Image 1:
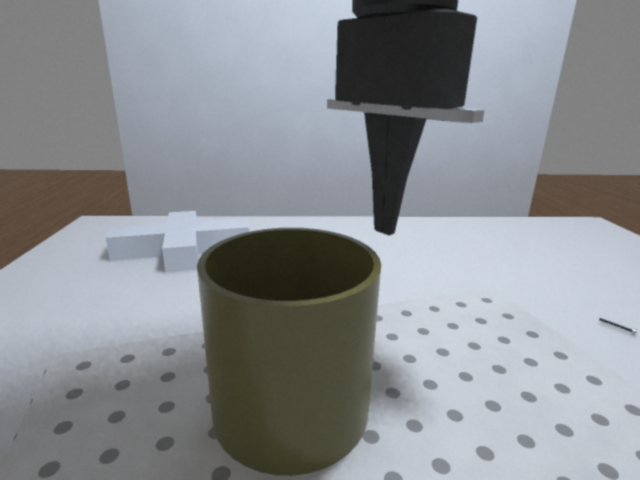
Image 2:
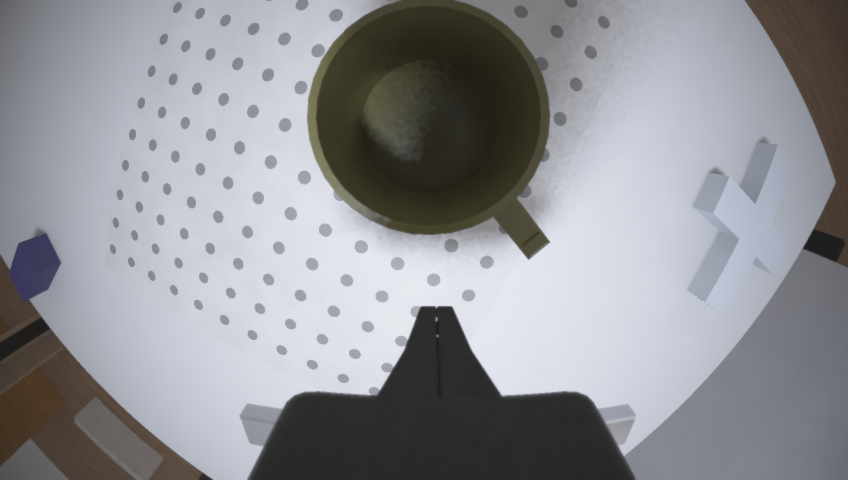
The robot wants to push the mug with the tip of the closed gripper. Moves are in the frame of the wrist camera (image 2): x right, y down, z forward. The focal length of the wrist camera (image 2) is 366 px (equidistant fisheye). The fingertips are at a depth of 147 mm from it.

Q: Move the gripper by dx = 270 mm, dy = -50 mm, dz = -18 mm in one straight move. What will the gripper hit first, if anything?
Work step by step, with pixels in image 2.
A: Path of the gripper's tip: (436, 310) to (837, 207)
Height above the table: 85 mm to 85 mm
Nothing is in the way.
Answer: Nothing

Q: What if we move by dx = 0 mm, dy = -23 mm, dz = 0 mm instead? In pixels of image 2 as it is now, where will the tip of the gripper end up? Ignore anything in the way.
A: (436, 254)

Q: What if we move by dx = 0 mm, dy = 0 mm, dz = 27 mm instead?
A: (434, 299)
